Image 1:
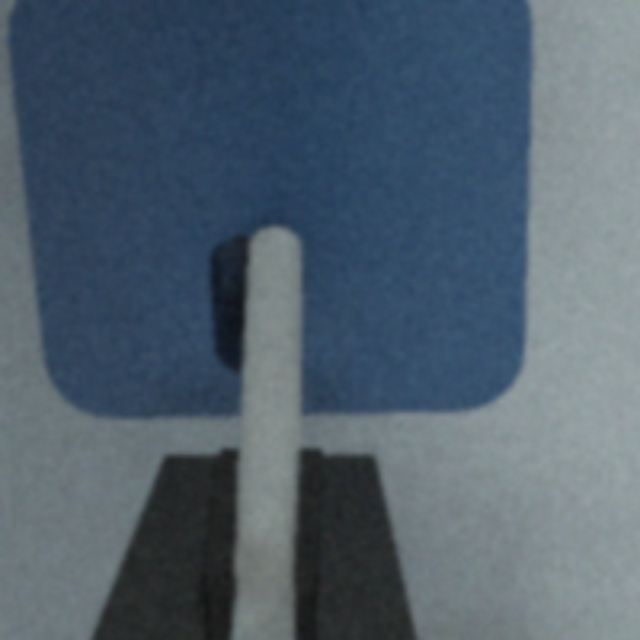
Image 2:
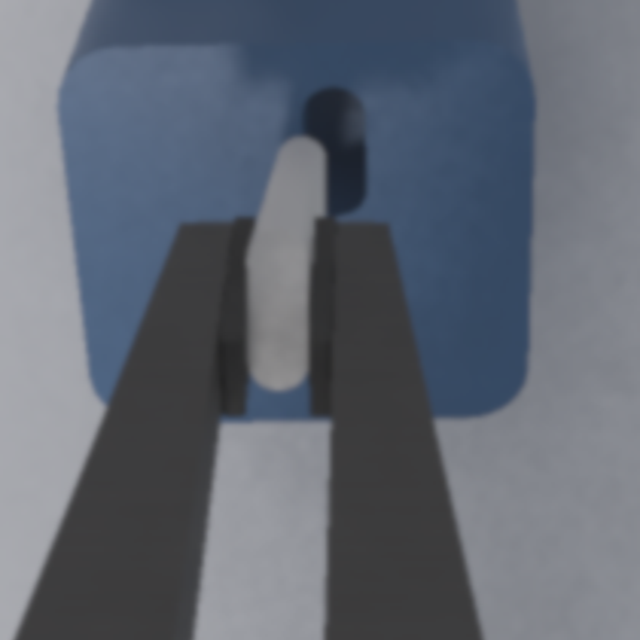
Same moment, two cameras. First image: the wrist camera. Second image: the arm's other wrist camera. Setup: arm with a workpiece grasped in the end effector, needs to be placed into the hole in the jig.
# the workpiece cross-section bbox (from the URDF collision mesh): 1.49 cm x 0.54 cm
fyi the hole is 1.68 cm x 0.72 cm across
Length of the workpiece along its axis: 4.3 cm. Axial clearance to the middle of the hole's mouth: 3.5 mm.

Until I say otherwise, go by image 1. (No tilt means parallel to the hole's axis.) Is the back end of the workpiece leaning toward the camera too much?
No
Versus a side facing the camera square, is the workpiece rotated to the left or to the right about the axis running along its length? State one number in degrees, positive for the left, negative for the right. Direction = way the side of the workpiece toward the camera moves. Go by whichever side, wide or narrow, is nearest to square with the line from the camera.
3.0
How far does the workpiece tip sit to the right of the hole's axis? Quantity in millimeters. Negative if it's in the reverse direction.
3
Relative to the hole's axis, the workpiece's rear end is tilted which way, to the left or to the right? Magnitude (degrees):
2.8° right
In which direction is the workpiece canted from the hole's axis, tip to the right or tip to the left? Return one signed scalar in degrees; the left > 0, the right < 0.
2.8
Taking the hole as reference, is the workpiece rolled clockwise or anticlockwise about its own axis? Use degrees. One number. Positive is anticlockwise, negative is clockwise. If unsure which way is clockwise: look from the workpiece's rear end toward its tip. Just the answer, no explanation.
-1.3
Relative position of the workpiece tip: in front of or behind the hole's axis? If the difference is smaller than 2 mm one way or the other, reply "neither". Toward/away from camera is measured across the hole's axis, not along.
In front
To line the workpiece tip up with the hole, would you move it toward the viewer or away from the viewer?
Away
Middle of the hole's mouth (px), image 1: (244, 305)
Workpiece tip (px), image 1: (276, 282)
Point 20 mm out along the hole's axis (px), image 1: (232, 387)
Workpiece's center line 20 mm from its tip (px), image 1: (272, 411)
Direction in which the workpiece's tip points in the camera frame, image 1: [-0.01, -0.69, 0.73]
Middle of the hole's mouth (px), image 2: (335, 152)
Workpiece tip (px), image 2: (301, 201)
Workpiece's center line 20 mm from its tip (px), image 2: (292, 245)
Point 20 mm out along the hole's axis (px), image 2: (332, 242)
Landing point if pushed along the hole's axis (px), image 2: (302, 186)
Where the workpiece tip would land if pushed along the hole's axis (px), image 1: (277, 269)
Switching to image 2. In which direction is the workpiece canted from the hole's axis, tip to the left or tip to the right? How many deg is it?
1.6° right
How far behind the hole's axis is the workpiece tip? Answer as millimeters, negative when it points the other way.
5
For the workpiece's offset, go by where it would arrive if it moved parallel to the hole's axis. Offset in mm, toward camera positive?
-5 mm
